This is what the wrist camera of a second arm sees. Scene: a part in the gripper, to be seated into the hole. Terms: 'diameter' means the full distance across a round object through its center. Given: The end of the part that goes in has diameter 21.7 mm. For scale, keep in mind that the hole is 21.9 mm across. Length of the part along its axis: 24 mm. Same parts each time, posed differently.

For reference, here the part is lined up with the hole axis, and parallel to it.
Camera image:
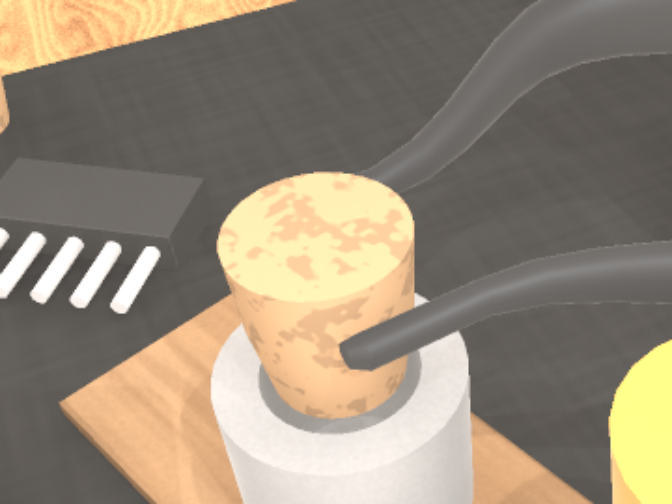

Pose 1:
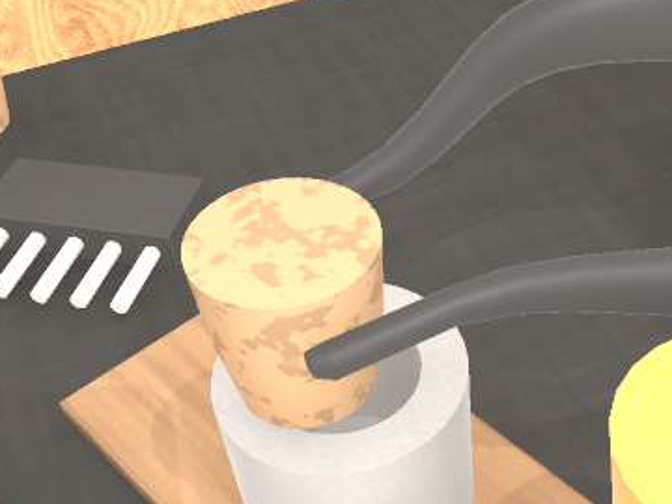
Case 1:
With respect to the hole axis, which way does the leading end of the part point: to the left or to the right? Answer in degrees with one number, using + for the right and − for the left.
-1
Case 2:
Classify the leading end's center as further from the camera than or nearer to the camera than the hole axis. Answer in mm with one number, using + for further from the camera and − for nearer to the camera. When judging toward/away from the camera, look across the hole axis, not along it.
-1.6
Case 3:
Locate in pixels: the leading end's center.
(308, 375)
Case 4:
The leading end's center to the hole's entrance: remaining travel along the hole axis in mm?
1.8 mm

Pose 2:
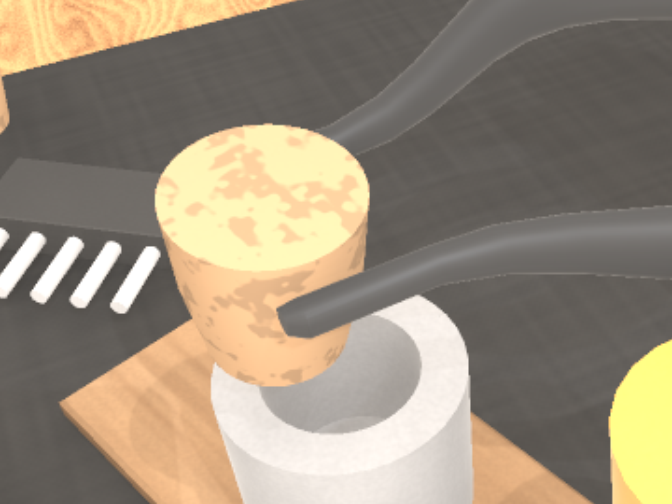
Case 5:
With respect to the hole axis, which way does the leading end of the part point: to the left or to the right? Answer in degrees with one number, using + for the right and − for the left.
-5
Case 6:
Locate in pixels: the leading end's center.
(277, 329)
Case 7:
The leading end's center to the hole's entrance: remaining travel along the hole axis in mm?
9.7 mm

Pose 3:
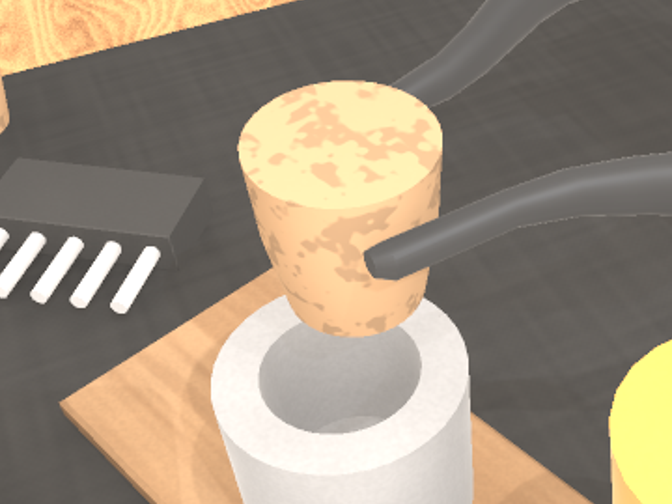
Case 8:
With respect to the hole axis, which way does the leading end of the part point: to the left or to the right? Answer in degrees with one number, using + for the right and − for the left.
-1
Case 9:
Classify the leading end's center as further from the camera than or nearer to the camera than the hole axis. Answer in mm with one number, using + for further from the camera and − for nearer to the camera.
+4.3
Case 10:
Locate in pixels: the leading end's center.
(356, 285)
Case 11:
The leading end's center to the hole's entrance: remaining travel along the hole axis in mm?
10.8 mm

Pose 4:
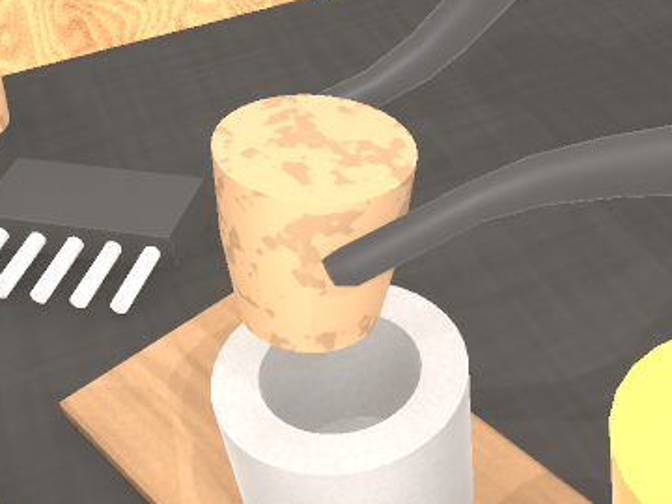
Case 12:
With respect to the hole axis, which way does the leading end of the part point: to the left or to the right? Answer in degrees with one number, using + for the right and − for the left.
-10
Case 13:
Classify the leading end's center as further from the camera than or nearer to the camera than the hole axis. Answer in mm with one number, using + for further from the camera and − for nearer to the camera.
+1.9
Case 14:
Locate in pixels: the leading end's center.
(310, 304)
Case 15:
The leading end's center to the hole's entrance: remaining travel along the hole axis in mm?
11.0 mm

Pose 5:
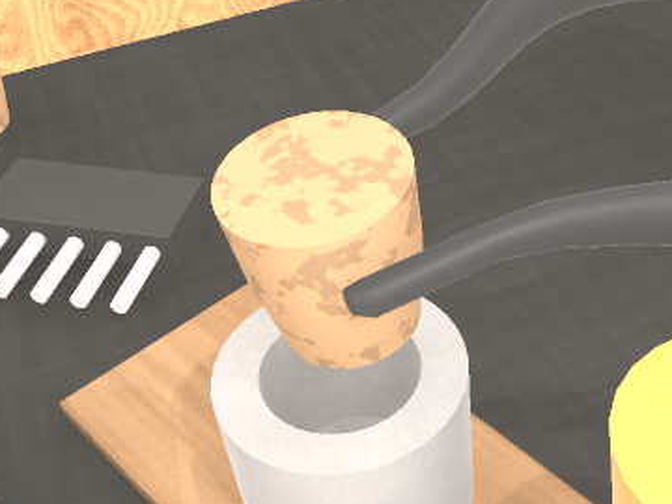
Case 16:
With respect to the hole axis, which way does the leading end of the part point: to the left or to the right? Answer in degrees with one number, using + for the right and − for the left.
+5
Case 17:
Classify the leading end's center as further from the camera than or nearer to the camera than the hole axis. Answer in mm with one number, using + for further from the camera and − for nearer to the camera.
+0.9
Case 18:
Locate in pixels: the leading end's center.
(352, 314)
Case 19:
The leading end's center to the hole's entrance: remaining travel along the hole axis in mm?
9.1 mm
